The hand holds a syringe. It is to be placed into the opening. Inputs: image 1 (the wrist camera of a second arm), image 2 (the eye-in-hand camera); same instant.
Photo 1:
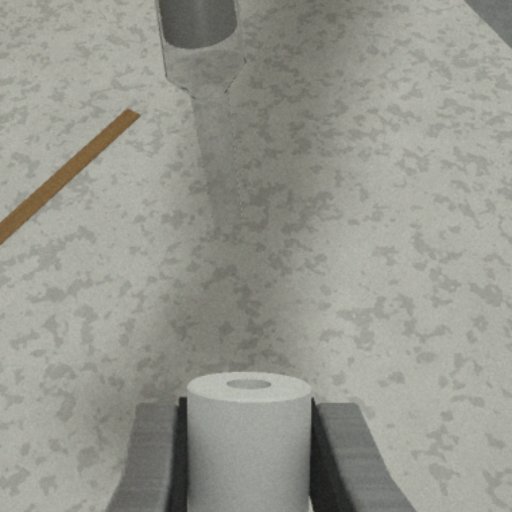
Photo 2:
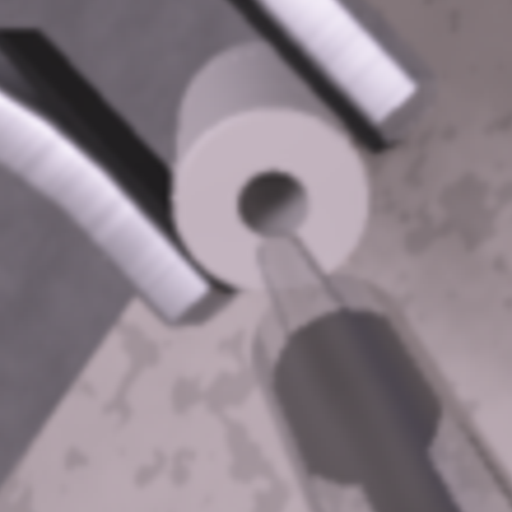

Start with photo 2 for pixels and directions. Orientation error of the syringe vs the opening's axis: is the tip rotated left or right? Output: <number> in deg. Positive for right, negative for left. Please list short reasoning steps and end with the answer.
Tip at [281, 255]
30 mm back along its center line: [354, 394]
If it were straight, that would be at [295, 426]
The difference has a component of 61.5 px right
At about 14.73 px/mm, that's 61.5 / 14.73 = 4.2 mm
Its back end leans asin(4.2 / 30) = 8° that way, so its tip points left
=> -8
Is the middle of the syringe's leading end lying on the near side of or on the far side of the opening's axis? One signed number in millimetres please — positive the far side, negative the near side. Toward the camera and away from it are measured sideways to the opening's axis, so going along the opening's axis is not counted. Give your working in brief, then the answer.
Photo 2: tip at [281, 255], opening at [273, 204]
Photo 1: tip at [228, 224], opening at [248, 383]
Let g be the gap along the axis, d the offset away from photo 2's camera, and s the offset to the right in photo 2
s ≈ 0.4 mm
In photo 2 it looks 4.3 mm out along the axis: 0.36 g + 0.93 d = 4.3
In photo 1 it looks 22.9 mm out along the axis: 0.97 g + 0.18 d + 0.13 s = 22.9
Solving: g = 24.5 mm, d = -4.8 mm
=> -4.8
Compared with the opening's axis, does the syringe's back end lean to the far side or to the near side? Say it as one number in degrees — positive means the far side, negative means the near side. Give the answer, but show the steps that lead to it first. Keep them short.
Tip at [281, 255]
30 mm back along its center line: [354, 394]
If it were straight, that would be at [295, 426]
The difference has a component of 25.1 px to the near side
At about 13.02 px/mm, that's 25.1 / 13.02 = 1.9 mm
Its back end leans asin(1.9 / 30) = 4° that way, so its tip points to the far side
=> -4
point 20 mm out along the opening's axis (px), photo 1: [250, 255]
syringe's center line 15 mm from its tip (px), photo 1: [213, 119]
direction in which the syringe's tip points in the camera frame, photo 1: [0.15, 0.99, 0.06]
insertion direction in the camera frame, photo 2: [-0.10, -0.40, 0.91]
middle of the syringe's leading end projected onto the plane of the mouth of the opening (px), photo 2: [274, 157]
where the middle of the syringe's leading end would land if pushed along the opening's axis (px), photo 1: [227, 388]
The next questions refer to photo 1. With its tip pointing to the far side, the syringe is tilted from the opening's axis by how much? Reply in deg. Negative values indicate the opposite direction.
-2
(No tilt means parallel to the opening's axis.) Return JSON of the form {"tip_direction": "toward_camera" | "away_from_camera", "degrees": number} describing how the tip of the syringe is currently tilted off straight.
{"tip_direction": "toward_camera", "degrees": 2}
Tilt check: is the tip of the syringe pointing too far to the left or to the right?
right
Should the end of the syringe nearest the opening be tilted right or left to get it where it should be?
left
